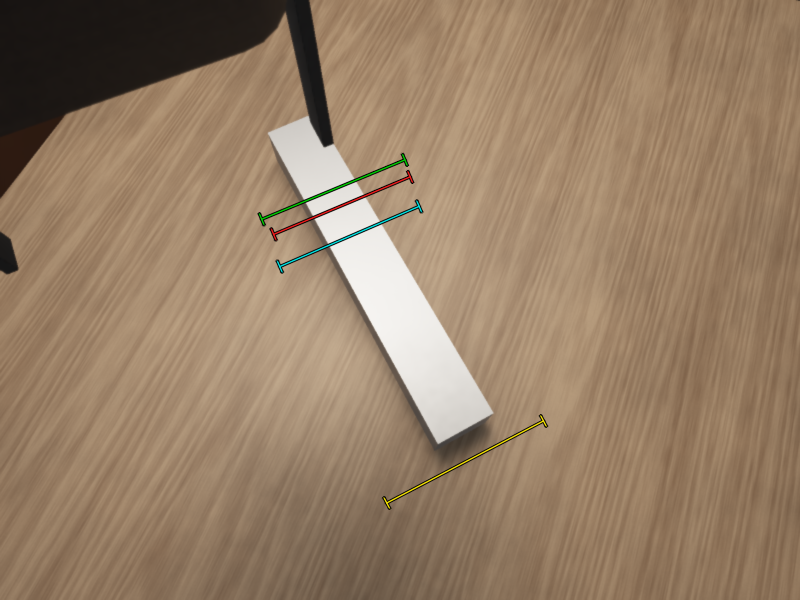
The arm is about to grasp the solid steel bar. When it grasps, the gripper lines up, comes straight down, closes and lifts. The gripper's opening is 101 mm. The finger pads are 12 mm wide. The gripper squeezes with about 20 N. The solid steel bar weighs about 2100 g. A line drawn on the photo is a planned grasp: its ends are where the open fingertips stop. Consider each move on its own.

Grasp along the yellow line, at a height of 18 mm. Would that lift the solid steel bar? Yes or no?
No

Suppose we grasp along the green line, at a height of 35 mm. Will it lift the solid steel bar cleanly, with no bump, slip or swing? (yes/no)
no
